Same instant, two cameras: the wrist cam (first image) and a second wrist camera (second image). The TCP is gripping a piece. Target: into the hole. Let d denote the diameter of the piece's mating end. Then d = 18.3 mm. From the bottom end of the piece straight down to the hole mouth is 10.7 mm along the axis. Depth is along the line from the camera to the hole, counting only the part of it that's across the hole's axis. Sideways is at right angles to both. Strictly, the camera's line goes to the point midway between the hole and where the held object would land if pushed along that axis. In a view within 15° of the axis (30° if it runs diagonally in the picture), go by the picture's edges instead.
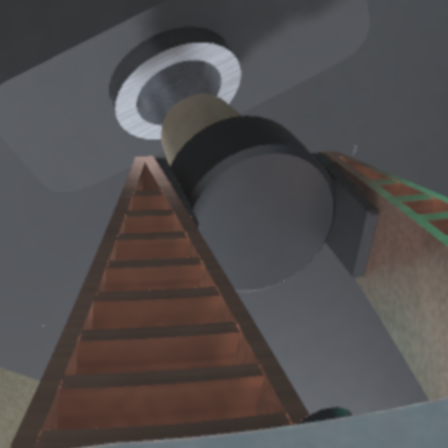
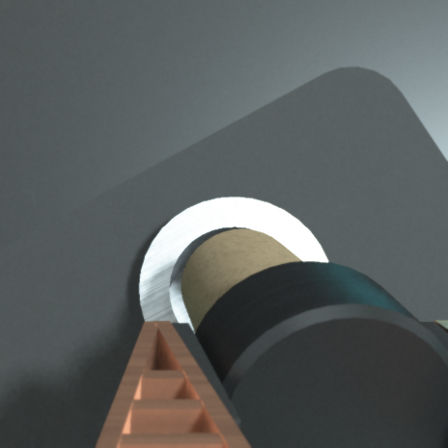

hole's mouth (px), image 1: [179, 94]
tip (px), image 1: [199, 131]
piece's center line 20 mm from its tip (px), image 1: [227, 173]
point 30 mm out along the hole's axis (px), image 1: [234, 208]
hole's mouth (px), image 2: [235, 290]
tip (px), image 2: [238, 283]
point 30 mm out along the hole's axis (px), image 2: [255, 268]
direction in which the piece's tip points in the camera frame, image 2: [-0.02, -0.28, 0.96]
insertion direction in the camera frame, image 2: [0.16, 0.19, 0.97]
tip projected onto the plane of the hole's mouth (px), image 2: [232, 290]
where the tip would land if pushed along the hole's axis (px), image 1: [181, 93]

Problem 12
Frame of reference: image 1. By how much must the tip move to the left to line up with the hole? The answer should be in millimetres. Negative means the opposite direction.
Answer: 0

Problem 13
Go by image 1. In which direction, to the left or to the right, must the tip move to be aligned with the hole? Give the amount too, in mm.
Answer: 0 mm

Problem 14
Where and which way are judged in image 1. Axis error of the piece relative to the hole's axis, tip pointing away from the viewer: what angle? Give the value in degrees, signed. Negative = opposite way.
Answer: 28.6

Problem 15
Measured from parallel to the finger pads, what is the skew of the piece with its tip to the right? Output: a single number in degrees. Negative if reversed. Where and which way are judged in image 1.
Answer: 0.0

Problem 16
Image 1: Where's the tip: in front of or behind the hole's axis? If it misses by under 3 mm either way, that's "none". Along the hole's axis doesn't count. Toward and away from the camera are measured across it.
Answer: none

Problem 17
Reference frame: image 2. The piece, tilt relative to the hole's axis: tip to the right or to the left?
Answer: left
